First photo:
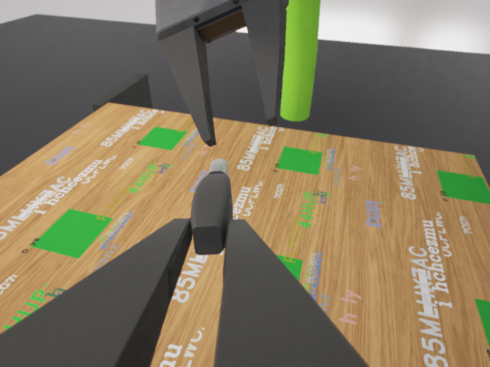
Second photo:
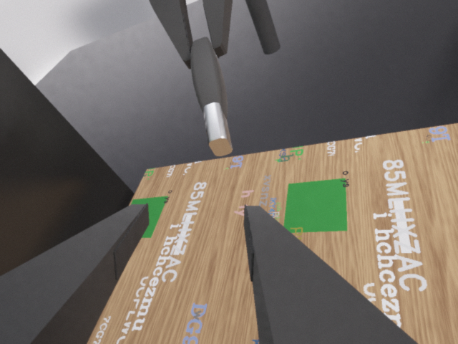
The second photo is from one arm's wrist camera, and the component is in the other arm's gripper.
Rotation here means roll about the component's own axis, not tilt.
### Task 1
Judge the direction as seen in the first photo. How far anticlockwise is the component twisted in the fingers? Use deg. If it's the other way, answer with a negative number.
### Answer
5

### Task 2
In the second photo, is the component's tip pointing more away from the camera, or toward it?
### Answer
toward
